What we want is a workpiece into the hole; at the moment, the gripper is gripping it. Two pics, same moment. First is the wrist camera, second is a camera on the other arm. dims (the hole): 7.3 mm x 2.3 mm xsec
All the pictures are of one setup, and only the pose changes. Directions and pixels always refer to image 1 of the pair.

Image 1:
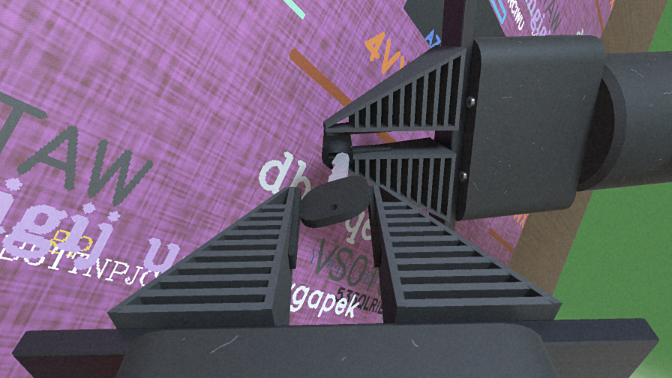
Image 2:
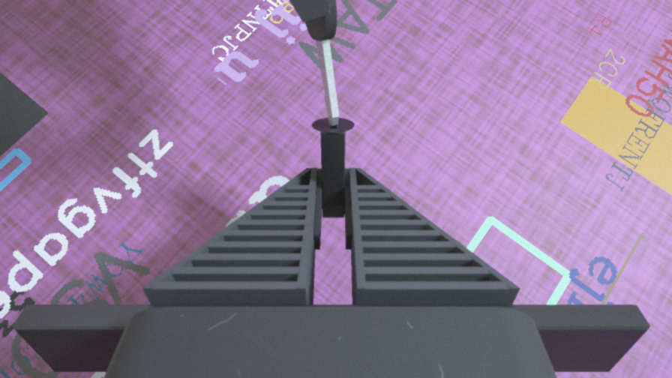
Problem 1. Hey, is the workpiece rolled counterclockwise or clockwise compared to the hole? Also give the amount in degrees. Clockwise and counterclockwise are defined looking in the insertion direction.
18 degrees counterclockwise
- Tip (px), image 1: [340, 155]
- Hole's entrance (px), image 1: [337, 155]

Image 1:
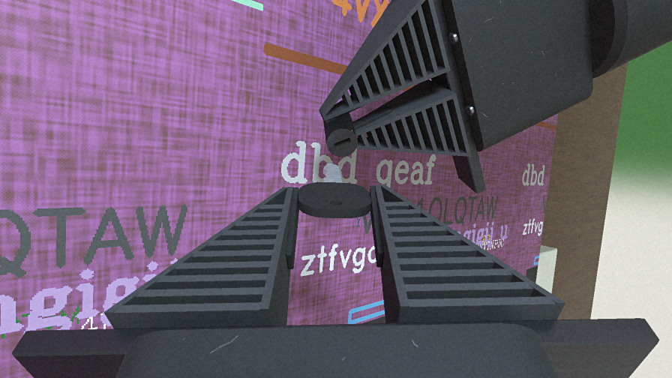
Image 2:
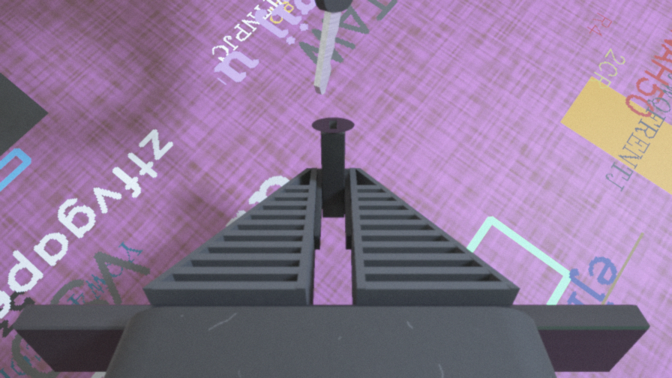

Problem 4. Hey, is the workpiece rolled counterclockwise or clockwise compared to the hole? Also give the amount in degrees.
25 degrees clockwise
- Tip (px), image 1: [329, 165]
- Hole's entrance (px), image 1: [342, 143]

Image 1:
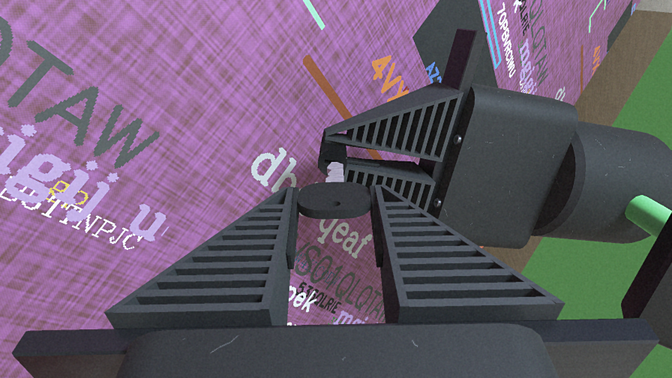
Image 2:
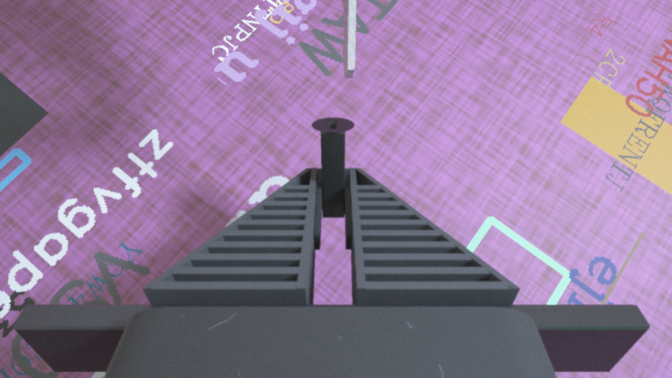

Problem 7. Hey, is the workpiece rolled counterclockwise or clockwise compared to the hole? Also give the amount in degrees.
12 degrees counterclockwise
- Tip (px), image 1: [334, 164]
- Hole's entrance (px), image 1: [332, 163]

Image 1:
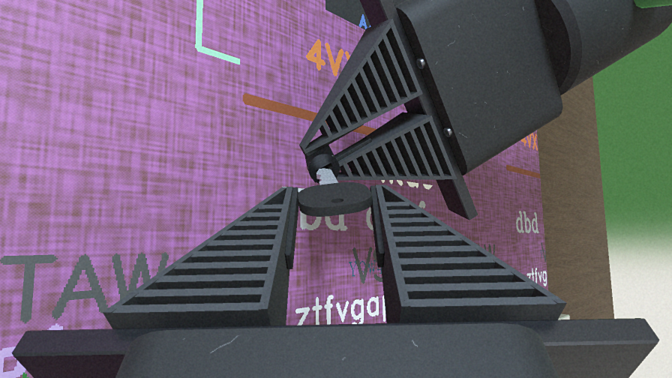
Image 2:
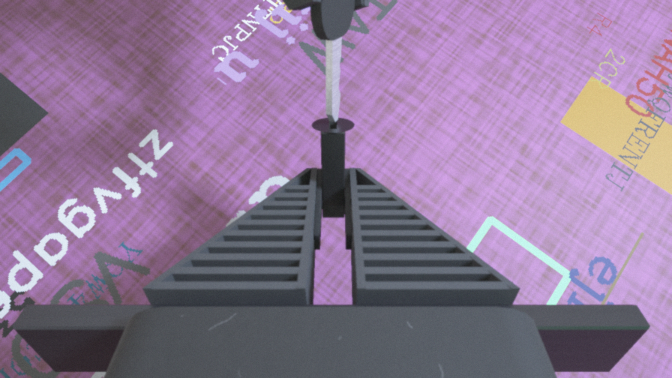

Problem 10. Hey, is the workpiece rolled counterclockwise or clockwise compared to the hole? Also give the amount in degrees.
22 degrees clockwise
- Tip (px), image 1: [321, 170]
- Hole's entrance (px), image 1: [324, 169]

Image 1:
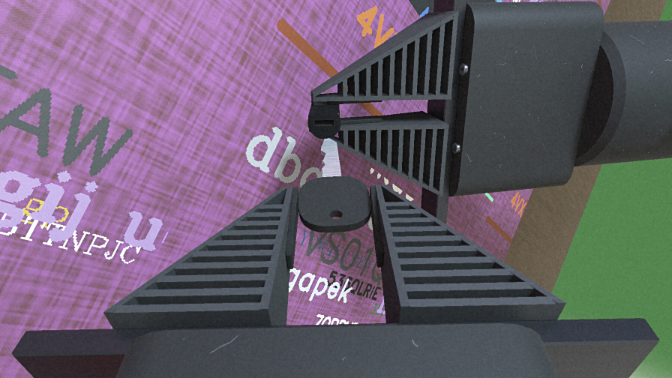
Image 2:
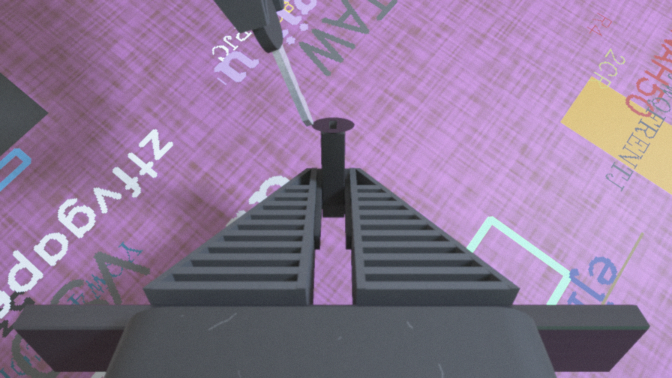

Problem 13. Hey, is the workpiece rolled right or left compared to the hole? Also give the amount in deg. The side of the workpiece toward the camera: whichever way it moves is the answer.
0 degrees
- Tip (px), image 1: [327, 140]
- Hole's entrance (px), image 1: [324, 123]

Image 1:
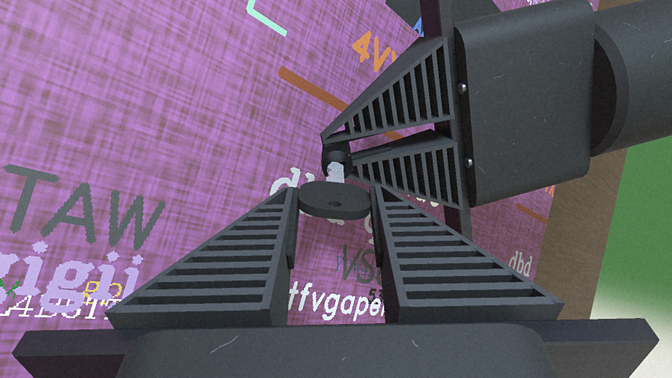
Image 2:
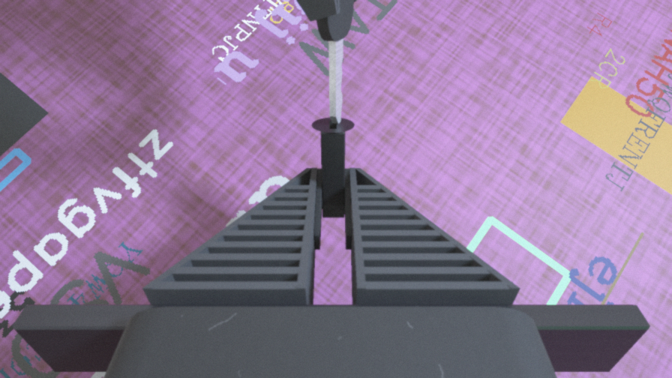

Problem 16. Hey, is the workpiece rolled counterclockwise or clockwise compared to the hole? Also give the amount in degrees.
18 degrees clockwise
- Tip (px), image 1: [334, 164]
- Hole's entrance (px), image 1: [337, 165]
